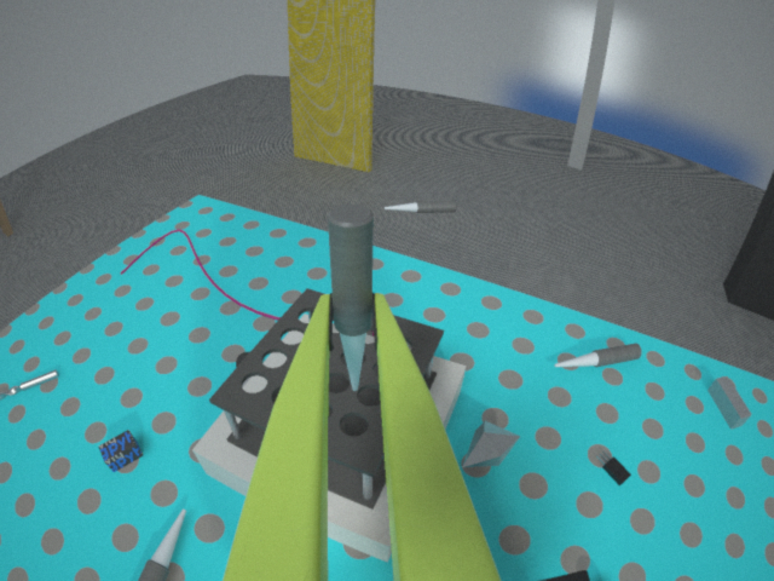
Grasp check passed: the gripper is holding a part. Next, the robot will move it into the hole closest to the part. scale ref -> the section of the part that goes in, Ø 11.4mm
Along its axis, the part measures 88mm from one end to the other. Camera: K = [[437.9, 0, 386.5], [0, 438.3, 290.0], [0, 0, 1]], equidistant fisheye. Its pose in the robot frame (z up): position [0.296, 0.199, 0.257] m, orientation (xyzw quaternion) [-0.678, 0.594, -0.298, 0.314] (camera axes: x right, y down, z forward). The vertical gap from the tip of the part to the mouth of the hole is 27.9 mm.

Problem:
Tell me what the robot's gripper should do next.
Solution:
Move the part 0.12 cm left. Then slide it straight in.
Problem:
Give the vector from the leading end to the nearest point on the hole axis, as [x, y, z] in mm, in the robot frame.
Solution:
[-0.6, 1.1, 0.0]
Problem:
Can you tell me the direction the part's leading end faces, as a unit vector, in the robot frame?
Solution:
[0.00, 0.00, -1.00]
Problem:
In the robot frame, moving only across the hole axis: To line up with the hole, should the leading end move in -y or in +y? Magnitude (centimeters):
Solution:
0.11 cm +y
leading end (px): (355, 388)
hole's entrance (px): (354, 424)
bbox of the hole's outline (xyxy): [339, 412, 368, 436]
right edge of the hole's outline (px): (368, 423)
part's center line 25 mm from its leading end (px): (353, 350)
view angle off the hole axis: 34°
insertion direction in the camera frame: [-0.03, 0.78, 0.63]
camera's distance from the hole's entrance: 22.0 cm
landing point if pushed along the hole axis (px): (356, 423)
